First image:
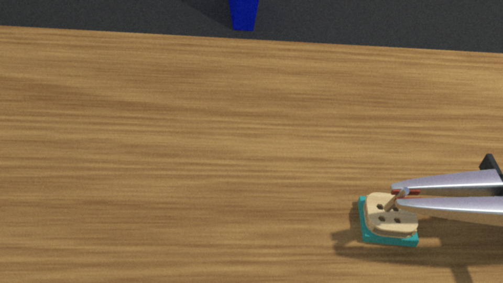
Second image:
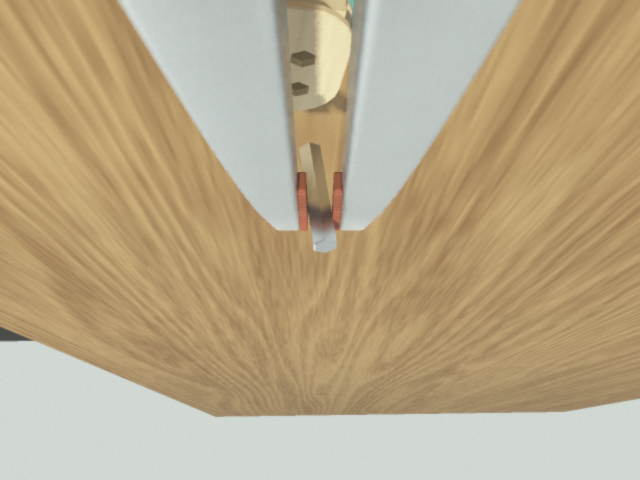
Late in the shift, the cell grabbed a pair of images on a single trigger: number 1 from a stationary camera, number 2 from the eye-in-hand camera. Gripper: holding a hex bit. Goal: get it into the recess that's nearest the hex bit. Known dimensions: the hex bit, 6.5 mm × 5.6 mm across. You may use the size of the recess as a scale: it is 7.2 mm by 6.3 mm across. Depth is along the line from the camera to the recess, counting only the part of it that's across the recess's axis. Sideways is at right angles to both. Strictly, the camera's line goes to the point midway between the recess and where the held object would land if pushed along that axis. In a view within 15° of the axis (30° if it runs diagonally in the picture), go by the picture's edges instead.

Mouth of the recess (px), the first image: [382, 218]
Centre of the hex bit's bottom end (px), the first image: [386, 209]
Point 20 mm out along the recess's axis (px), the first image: [389, 203]
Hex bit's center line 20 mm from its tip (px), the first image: [399, 196]
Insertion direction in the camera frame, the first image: [-0.15, 0.70, 0.70]
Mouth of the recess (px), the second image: [297, 89]
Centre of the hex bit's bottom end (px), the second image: [309, 149]
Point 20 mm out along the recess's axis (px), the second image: [297, 155]
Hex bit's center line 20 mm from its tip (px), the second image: [319, 209]
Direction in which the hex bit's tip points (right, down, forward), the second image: [-0.13, -0.84, 0.53]
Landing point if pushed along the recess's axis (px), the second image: [309, 94]
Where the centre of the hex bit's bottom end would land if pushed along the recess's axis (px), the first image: [380, 221]
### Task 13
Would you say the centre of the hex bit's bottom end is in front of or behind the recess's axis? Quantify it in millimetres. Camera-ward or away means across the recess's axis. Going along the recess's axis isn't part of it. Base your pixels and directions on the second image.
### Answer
3 mm behind
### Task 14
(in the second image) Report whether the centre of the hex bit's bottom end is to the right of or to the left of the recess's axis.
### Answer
Right
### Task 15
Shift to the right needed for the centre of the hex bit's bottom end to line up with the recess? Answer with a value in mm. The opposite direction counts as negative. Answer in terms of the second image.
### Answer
-3
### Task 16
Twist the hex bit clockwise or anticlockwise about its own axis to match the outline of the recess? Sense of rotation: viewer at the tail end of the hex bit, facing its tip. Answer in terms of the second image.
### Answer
Clockwise
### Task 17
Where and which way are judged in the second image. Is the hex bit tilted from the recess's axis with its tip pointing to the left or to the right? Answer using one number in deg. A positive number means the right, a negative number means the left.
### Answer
-6
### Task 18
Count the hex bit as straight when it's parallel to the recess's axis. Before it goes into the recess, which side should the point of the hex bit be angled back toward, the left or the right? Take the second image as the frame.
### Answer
It should be angled back toward the right.
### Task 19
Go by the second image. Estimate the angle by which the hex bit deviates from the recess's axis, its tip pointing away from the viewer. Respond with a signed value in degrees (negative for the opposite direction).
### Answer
14
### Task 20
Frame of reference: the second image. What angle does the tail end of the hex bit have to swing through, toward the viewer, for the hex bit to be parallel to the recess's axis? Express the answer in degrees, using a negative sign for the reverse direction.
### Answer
-14
